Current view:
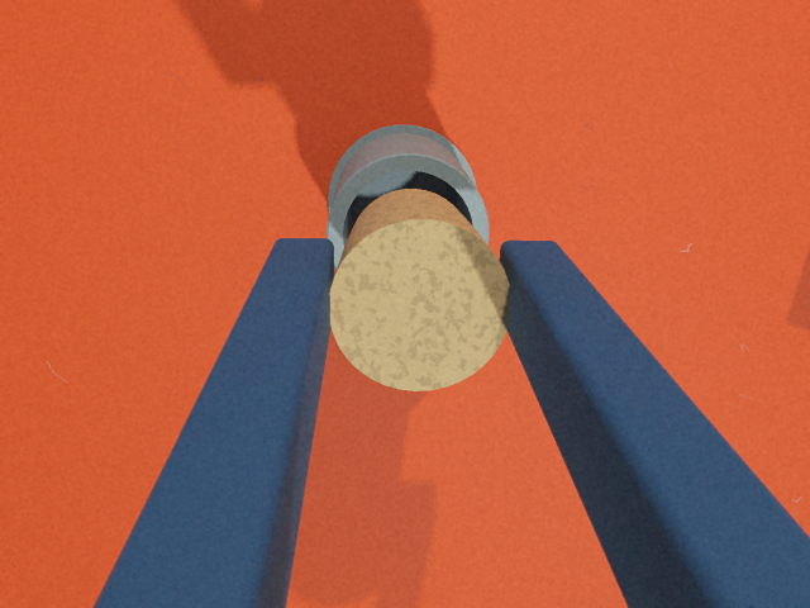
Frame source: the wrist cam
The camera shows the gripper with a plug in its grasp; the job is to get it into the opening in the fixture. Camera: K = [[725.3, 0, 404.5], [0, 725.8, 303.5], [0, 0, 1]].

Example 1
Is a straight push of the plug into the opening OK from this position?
Yes. It's lined up and straight, so guide it straight in.
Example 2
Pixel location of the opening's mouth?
(408, 236)
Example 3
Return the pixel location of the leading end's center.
(410, 249)
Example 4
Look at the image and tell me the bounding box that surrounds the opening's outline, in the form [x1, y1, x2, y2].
[343, 170, 472, 297]
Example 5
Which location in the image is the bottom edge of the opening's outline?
(408, 297)
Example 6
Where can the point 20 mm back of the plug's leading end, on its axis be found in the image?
(415, 279)
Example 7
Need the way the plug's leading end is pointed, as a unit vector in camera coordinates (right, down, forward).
[-0.04, -0.34, 0.94]
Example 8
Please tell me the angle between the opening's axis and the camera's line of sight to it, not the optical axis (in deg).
15
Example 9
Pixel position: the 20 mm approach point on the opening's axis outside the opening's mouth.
(412, 261)
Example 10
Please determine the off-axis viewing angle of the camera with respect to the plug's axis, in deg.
16
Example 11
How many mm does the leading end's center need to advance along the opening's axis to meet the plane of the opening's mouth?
Can't tell exactly when looking along the axis: about 0 to 17 mm. A side view would help.
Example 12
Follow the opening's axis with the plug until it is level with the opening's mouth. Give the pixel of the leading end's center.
(408, 236)
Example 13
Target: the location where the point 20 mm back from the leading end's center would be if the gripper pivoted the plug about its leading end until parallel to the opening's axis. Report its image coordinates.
(415, 278)
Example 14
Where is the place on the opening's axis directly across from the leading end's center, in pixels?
(410, 248)
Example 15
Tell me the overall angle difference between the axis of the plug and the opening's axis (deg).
0
